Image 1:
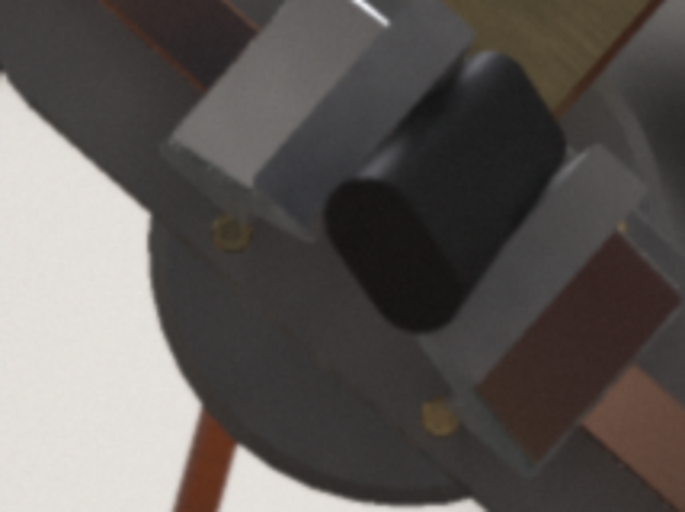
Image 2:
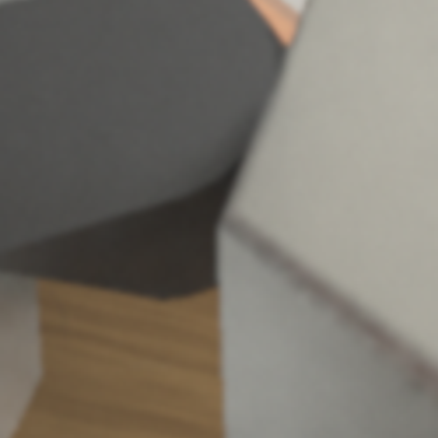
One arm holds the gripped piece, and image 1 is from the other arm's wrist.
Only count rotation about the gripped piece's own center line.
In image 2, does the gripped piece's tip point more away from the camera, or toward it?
Away
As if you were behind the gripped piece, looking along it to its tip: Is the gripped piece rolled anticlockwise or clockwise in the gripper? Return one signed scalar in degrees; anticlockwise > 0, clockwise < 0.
17
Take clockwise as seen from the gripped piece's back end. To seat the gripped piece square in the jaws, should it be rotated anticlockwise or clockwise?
Clockwise
